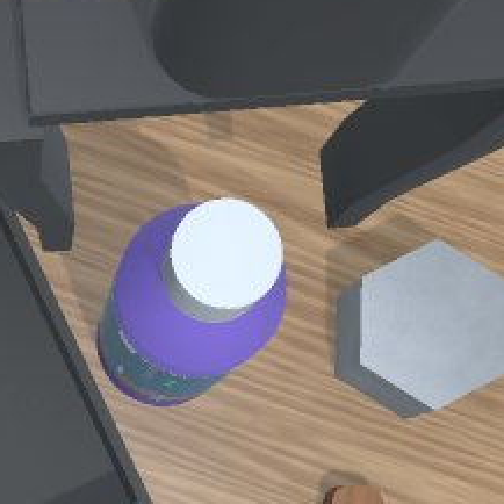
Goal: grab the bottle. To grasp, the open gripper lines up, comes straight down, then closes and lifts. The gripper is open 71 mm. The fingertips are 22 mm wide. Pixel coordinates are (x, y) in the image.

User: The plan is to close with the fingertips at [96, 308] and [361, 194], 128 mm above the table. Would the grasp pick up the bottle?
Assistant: No
